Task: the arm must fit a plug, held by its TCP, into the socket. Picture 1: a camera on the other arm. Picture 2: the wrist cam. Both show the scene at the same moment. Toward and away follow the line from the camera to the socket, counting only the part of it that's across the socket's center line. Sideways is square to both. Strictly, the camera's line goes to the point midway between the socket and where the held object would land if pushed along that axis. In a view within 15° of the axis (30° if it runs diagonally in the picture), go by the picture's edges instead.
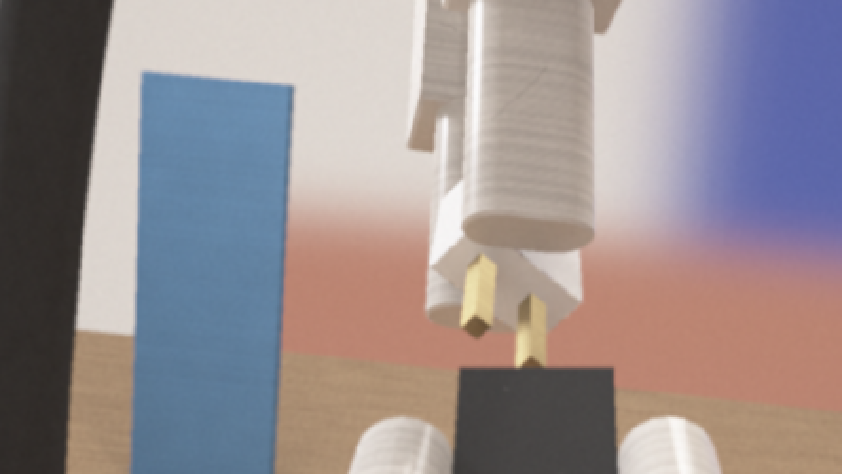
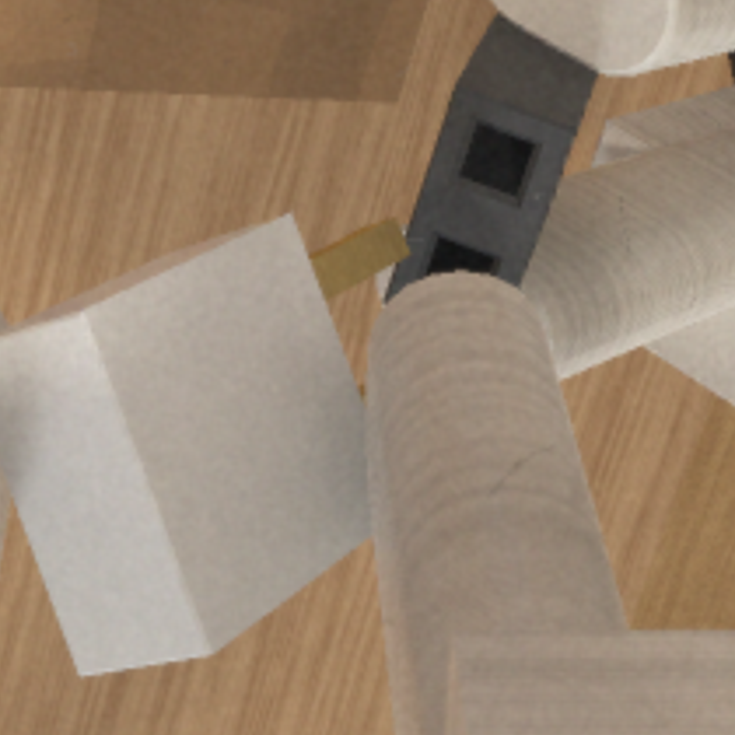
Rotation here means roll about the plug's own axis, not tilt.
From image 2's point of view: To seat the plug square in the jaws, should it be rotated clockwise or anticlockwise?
Clockwise
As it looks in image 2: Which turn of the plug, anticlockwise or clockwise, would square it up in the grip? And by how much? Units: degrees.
26 deg clockwise
